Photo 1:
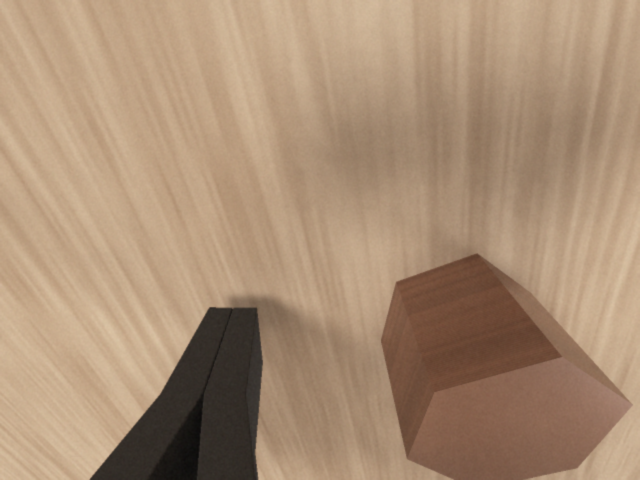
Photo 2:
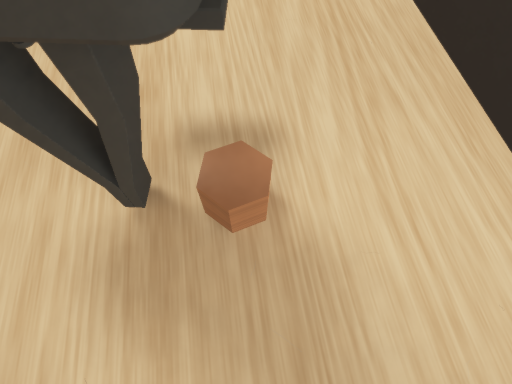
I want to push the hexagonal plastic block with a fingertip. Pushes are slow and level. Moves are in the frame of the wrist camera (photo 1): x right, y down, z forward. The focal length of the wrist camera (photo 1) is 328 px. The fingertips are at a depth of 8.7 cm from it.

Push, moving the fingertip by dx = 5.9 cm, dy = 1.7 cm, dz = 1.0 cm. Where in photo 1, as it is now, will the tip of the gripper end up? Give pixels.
[445, 384]

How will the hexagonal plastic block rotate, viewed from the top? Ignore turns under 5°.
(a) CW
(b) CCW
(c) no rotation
b
